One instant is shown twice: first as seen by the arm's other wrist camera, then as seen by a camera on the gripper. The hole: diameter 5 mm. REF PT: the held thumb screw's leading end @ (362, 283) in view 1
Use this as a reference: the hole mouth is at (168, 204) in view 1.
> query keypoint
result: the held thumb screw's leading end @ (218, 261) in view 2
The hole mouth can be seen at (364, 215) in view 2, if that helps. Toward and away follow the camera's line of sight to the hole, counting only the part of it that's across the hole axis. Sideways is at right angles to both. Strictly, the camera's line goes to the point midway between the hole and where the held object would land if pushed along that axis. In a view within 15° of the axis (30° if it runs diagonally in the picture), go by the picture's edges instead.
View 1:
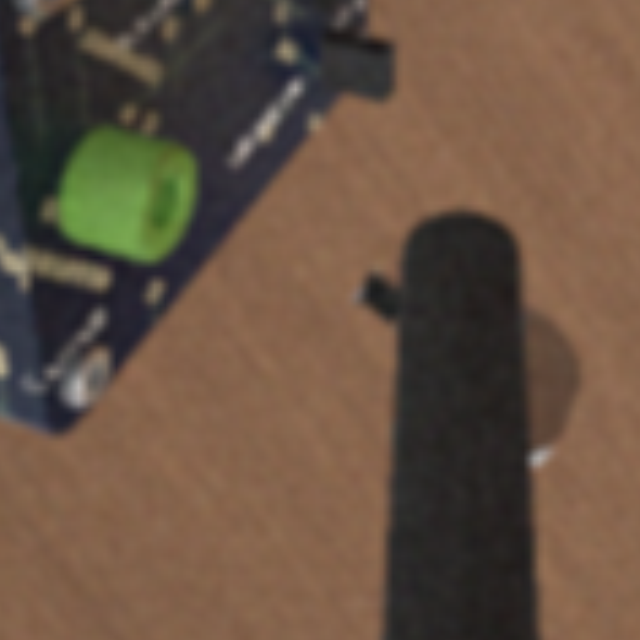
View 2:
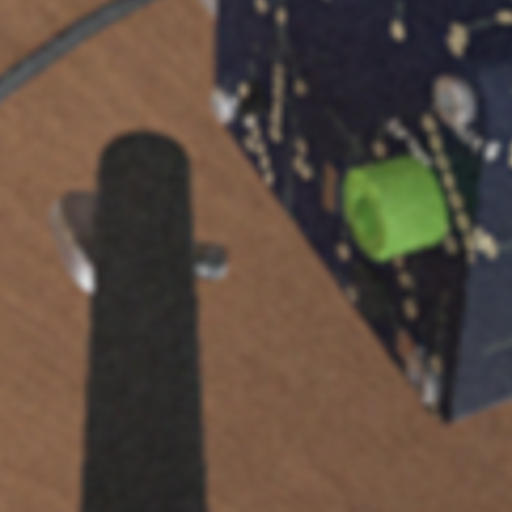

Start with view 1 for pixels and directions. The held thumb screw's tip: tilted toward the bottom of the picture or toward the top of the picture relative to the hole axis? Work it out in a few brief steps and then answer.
Tip at (362, 283)
20 mm back along its center line: (558, 414)
If it were straight, that would be at (582, 346)
The difference has a component of 74.7 px toward the bottom of the picture
At about 12.68 px/mm, that's 74.7 / 12.68 = 5.9 mm
Its tail end leans asin(5.9 / 20) = 17° that way, so its tip points toward the top of the picture
=> up
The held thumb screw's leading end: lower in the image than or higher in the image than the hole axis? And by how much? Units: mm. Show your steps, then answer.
Tip at (362, 283), hole at (168, 204)
Gap along the axis ≈ 20.2 mm
Pushed straight in, it lands at (161, 225)
Its miss has a component of 22.8 px toward the bottom of the picture
Scale that way ≈ 11.56 px/mm
Offset = 22.8 / 11.56 = 2.0 mm
=> 2.0 mm lower
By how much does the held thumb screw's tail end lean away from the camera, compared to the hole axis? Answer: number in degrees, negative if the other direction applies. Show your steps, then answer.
If it were straight, the held thumb screw would be seen about 70° from end-on
It's seen about 92° from end-on
Its tail end leans 92 - 70 = 22° further from the camera, so its tip points nearer to the camera
=> 22
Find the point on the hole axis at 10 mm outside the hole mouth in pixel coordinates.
(265, 231)
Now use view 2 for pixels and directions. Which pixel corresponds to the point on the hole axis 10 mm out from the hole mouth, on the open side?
(291, 238)
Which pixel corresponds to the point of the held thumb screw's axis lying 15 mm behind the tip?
(105, 243)
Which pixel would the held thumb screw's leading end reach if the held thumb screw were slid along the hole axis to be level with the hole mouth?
(371, 214)
